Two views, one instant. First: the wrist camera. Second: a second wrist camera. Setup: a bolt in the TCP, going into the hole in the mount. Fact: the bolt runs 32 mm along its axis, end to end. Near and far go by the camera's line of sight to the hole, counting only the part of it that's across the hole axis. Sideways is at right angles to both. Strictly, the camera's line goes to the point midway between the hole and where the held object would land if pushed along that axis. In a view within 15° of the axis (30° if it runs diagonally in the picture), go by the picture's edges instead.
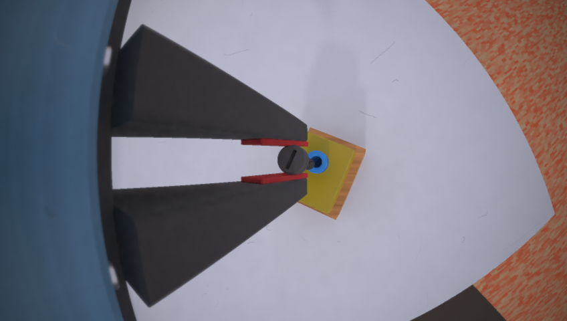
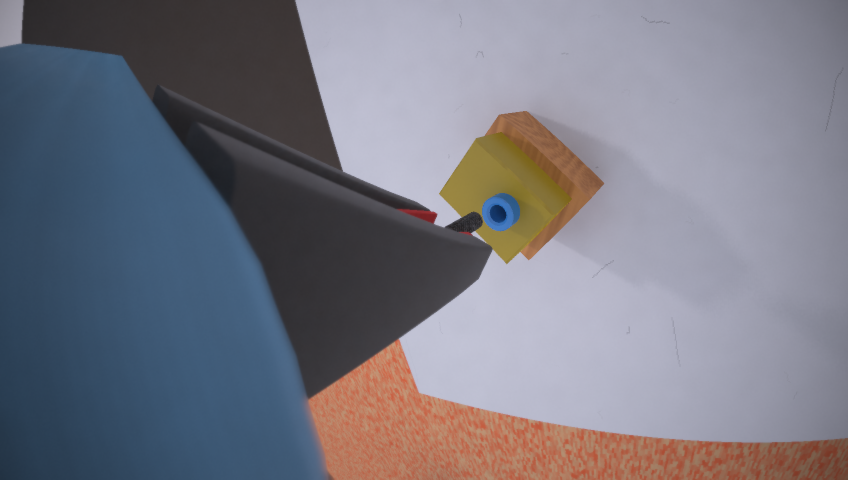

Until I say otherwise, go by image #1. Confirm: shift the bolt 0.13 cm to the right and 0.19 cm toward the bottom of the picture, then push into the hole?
Not yet. That move goes the wrong way. Move the bolt 0.13 cm to the right and 0.19 cm toward the top of the picture. Then guide it straight in.
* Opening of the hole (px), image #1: (315, 161)
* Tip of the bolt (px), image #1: (308, 164)
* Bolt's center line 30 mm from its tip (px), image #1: (292, 159)
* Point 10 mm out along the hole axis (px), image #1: (312, 160)
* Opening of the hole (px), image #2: (496, 214)
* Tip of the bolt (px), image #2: (475, 220)
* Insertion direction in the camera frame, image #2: [0.61, -0.35, 0.71]
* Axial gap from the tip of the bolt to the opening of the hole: 1.24 cm
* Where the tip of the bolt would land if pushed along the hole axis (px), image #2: (493, 209)
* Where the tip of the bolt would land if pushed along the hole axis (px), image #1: (313, 165)
